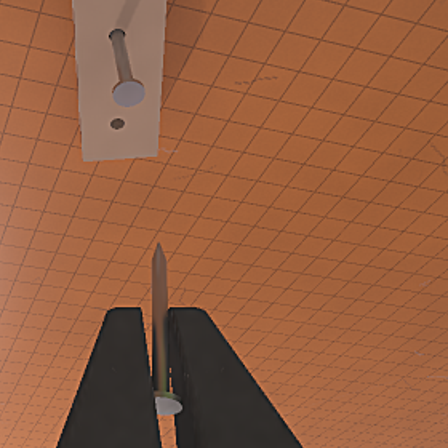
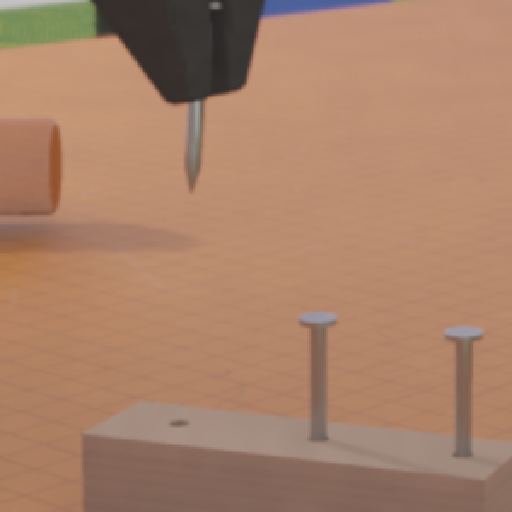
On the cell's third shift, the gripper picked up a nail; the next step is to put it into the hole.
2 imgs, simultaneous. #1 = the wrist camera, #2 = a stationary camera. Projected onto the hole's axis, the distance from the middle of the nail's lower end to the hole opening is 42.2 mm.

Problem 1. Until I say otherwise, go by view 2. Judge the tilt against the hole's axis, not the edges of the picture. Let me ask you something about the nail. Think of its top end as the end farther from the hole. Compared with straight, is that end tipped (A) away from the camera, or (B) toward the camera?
A
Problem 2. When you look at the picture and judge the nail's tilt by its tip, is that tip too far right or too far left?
The tip is too far left.
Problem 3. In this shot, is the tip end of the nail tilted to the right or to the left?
It's tilted to the left.
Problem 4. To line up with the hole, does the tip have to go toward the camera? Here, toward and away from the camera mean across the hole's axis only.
no
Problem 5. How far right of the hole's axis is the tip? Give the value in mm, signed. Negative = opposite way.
3
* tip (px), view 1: (158, 242)
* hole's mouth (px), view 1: (117, 123)
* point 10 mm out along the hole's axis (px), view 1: (122, 150)
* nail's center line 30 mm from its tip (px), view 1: (161, 390)
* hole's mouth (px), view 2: (178, 423)
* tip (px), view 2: (191, 193)
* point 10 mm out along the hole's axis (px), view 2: (178, 368)
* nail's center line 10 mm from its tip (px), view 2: (194, 134)
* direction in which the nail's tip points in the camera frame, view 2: [-0.06, 1.00, 0.03]
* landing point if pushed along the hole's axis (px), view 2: (194, 432)
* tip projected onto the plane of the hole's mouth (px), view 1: (131, 108)
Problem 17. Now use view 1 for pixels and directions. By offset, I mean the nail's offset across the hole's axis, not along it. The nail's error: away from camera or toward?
Toward the camera.
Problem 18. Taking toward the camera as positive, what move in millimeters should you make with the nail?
-4 mm
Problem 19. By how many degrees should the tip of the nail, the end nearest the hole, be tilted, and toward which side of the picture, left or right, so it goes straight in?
8.2° to the left
